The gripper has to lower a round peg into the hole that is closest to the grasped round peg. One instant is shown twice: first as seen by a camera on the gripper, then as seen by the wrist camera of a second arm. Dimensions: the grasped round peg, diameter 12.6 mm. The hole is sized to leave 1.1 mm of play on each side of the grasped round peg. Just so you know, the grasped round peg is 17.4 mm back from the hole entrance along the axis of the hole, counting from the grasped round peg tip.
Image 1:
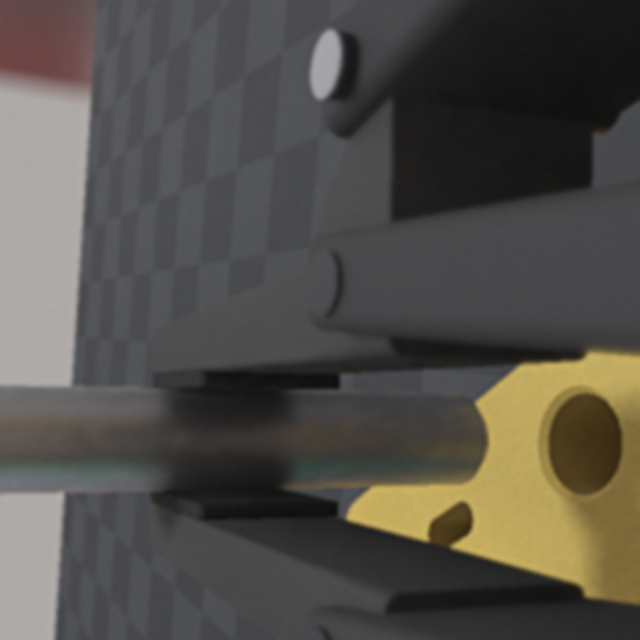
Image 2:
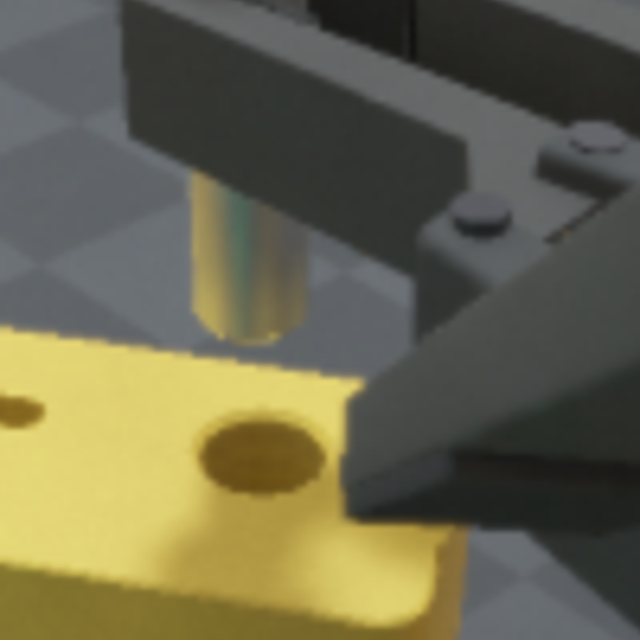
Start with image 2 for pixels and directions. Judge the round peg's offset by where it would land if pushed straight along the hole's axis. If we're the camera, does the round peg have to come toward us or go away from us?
toward us
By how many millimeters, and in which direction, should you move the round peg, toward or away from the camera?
1 mm toward the camera
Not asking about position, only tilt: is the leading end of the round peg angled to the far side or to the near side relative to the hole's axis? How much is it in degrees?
Far side, 1°
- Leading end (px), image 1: [470, 439]
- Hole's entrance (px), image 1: [577, 443]
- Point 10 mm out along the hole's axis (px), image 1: [520, 441]
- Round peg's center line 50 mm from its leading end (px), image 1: [118, 439]
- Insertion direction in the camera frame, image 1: [0.94, 0.05, 0.34]
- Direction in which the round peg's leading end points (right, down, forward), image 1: [0.94, 0.01, 0.33]
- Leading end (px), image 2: [253, 321]
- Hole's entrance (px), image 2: [262, 450]
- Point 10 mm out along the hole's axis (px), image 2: [263, 380]
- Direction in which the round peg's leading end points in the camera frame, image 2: [-0.03, 0.67, 0.74]
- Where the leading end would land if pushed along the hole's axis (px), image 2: [252, 445]
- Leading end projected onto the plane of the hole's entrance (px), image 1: [570, 443]
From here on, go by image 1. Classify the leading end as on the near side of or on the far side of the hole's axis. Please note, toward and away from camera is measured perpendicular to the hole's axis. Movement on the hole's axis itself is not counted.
Far side
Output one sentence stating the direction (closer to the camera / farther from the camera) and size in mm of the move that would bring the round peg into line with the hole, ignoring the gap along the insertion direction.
Move it 1 mm closer to the camera.
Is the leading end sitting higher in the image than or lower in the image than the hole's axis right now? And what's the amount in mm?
0 mm
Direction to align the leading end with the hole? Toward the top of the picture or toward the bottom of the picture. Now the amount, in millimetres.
0 mm
